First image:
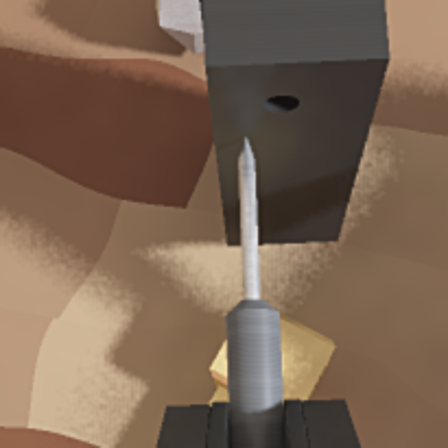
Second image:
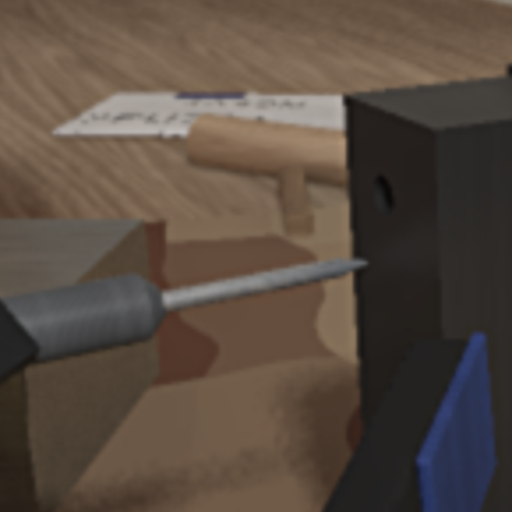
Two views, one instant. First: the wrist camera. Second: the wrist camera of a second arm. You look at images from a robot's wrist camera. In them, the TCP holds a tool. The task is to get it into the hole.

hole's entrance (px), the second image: (383,195)
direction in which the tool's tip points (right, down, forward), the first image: [-0.04, -0.99, 0.15]
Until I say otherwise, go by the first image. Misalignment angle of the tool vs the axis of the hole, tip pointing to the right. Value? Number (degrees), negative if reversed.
1
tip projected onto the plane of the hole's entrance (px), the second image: (368,262)
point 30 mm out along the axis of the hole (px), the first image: (297,363)
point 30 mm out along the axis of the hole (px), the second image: (57,250)
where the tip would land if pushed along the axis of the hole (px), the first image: (245,137)
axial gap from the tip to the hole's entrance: 0.000 m
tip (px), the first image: (245,138)
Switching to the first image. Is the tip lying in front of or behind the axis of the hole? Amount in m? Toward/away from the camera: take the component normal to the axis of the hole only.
0.008 m behind
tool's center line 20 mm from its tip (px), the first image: (251,296)
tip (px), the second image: (367,262)
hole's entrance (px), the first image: (281,104)
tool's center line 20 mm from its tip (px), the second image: (167,302)
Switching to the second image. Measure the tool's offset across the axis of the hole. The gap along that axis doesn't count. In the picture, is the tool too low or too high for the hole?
It's too low in the picture.
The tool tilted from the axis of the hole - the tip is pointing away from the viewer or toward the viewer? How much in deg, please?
1° toward
